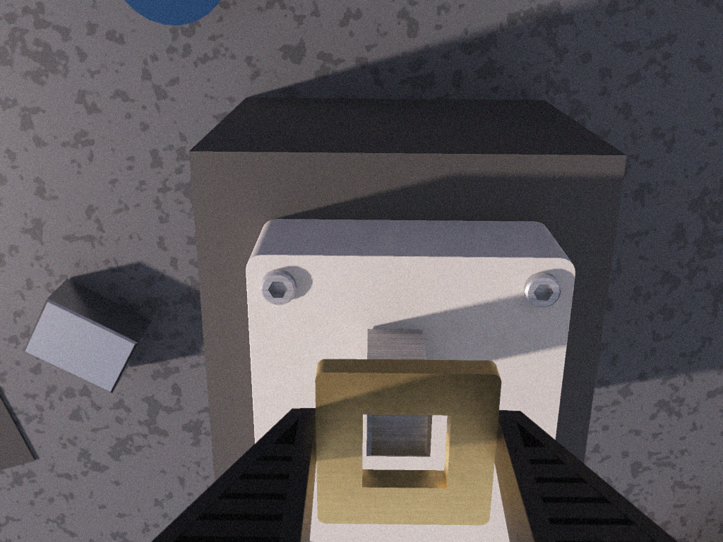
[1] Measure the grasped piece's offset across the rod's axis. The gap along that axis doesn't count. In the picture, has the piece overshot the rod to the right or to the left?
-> It has overshot to the right.

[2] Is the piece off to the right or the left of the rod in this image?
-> The right

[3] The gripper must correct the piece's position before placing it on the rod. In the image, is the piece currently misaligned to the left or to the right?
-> To the right
